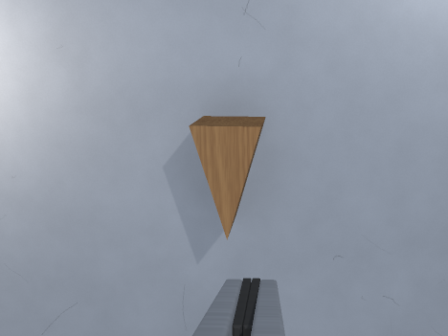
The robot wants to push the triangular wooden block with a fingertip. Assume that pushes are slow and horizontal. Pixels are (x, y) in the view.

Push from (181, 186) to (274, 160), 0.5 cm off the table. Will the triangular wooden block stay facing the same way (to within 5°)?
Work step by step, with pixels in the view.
In the view, it goes mostly right.
The center of mass is at (230, 157). Projected to the push's height, it's at (234, 152).
The push's line passes below the center of mass.
Pushing right, below the center of mass, turns it counterclockwise.
Answer: No
